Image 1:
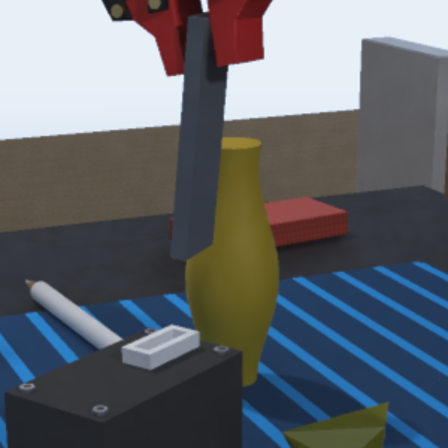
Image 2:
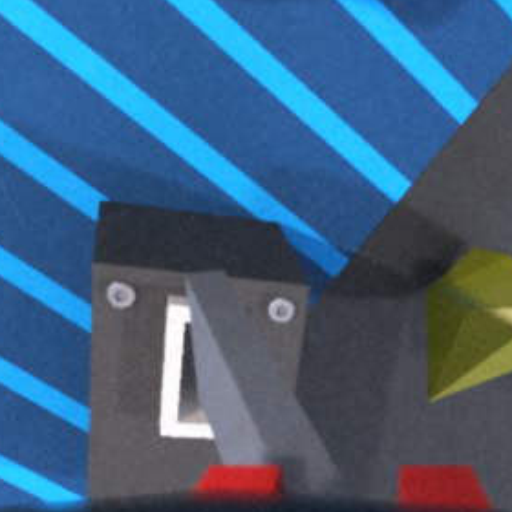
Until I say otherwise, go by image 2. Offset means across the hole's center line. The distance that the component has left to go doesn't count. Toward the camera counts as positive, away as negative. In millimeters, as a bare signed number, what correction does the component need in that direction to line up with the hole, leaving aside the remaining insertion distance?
-20
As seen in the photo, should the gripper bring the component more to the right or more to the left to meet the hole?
It should bring it more to the left.
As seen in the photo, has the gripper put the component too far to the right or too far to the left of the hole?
It has put it too far to the right.
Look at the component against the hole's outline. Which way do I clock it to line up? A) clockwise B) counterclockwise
A
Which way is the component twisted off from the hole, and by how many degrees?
Counterclockwise, 10°
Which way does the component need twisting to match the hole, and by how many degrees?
Clockwise, 10°
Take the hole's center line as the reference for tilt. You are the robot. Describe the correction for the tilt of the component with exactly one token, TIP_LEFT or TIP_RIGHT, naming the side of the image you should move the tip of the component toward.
TIP_RIGHT
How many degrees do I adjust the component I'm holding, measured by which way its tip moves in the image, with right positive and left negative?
6°
